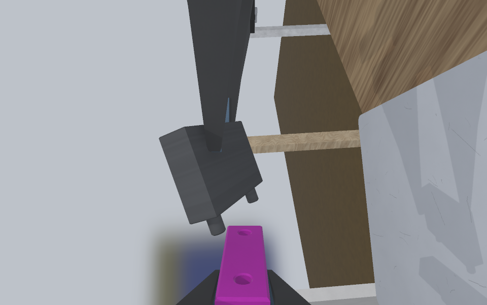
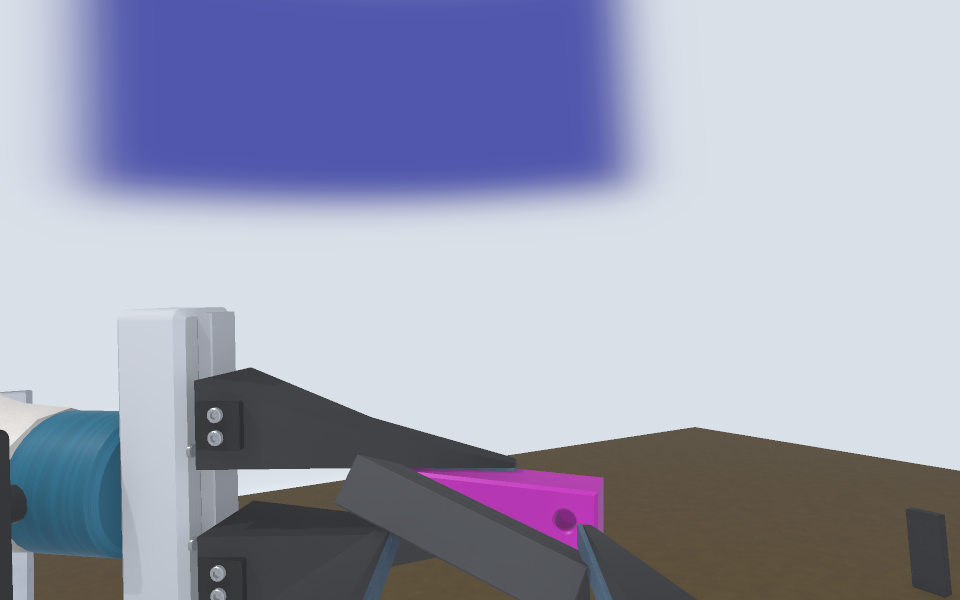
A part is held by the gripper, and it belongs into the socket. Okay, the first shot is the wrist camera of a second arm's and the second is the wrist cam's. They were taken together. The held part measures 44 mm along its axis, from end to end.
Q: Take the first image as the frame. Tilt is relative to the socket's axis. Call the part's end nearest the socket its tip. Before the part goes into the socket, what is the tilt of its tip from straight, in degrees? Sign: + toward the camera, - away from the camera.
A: +9°
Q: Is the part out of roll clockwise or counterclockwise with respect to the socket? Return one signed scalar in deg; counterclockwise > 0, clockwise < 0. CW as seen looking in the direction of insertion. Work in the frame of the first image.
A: -19
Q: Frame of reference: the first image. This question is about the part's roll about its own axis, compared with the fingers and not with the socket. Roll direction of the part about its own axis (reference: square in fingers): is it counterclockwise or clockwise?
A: Clockwise
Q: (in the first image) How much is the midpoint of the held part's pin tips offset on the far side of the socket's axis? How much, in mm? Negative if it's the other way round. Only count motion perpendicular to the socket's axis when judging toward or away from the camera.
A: 1
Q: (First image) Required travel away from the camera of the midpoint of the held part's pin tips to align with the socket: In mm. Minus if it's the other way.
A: -1
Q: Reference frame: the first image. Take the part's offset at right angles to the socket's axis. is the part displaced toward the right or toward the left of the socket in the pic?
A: toward the left
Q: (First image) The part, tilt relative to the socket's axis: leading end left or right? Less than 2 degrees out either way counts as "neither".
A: Right
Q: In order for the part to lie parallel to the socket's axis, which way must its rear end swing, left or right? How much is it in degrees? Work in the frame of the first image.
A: Right, 20 degrees
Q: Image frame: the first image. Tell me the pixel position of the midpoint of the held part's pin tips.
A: [238, 215]
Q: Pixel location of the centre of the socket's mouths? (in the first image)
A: [244, 251]
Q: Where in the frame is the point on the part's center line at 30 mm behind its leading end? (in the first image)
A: [217, 156]
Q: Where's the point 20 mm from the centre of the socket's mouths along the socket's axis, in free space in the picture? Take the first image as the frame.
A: [243, 212]
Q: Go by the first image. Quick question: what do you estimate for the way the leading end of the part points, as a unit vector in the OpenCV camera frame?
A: [0.34, 0.94, 0.01]
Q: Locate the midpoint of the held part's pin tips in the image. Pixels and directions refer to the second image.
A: [484, 526]
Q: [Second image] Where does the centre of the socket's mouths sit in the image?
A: [498, 512]
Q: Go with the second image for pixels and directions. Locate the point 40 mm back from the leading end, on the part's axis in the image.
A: [458, 533]
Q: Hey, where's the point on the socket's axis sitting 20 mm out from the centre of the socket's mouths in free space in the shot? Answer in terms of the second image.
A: [478, 536]
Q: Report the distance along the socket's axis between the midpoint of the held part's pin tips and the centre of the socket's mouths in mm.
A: 18 mm
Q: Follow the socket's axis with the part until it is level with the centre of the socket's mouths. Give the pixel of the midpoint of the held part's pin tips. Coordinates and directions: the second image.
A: [501, 505]
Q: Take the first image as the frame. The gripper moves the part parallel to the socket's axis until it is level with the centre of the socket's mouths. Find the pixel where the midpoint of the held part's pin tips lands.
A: [239, 250]
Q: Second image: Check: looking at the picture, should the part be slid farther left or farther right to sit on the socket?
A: Farther left
